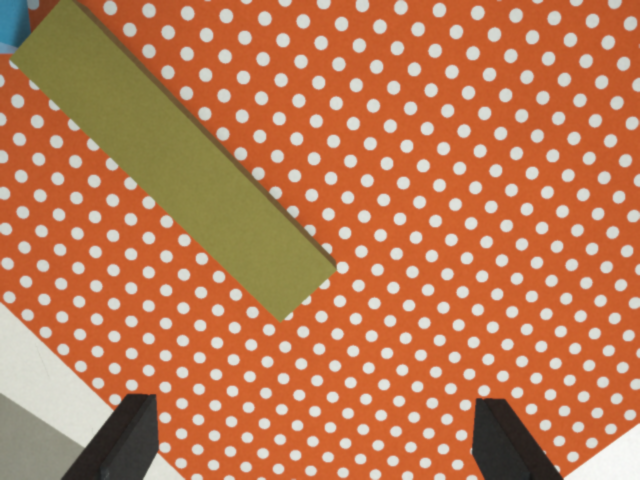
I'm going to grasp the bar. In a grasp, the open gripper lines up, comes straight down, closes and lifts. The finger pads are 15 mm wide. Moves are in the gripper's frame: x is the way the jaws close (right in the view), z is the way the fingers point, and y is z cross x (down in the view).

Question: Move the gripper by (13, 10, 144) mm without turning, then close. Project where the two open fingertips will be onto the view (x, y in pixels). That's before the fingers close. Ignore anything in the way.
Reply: (269, 292) and (414, 294)

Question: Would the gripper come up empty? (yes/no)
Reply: yes
